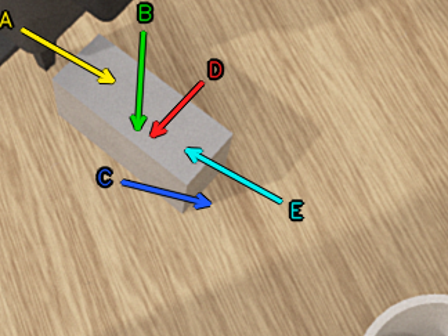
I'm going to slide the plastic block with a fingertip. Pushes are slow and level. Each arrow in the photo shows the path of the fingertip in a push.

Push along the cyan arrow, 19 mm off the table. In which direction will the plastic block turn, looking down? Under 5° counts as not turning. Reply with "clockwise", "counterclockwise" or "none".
none
